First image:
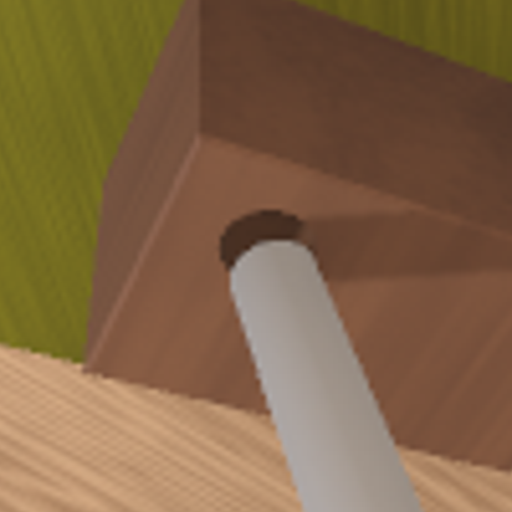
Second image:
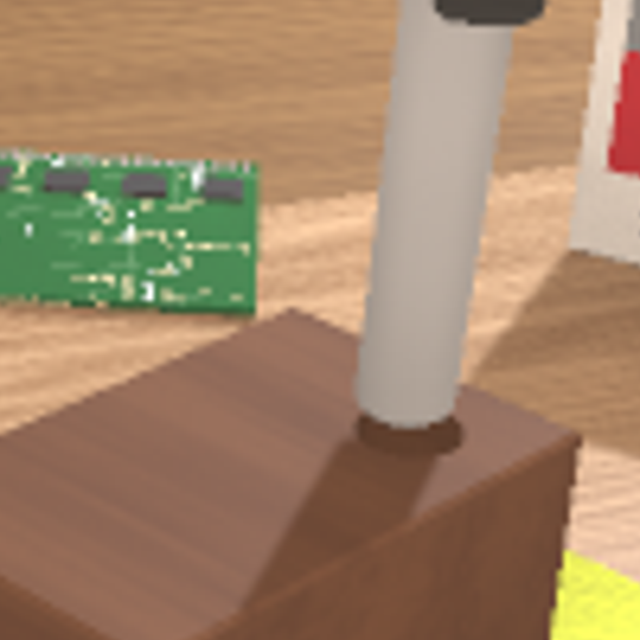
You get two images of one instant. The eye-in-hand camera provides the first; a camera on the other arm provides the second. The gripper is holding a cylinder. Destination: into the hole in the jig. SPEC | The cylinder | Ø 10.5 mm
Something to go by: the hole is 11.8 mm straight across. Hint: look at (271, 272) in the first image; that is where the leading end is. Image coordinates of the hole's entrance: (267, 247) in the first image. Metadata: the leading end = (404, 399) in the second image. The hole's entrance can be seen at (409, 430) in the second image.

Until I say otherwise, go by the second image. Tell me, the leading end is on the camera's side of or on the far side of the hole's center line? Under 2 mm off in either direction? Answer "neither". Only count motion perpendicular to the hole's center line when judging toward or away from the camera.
neither

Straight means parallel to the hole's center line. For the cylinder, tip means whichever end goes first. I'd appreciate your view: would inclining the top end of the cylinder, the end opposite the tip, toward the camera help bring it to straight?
No

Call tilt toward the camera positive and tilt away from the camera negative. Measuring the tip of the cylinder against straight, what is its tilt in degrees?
-11°

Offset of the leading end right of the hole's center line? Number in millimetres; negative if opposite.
-1

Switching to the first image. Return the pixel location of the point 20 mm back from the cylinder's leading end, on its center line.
(314, 383)

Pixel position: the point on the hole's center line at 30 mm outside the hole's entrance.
(279, 438)

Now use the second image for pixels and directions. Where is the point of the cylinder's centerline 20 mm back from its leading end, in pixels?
(426, 238)

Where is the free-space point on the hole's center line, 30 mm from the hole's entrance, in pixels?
(439, 157)

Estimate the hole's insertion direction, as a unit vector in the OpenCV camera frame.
[-0.04, 0.80, 0.60]

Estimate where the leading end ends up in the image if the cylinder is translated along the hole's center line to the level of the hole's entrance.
(401, 430)

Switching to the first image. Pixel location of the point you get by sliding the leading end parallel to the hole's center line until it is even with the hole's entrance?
(270, 252)
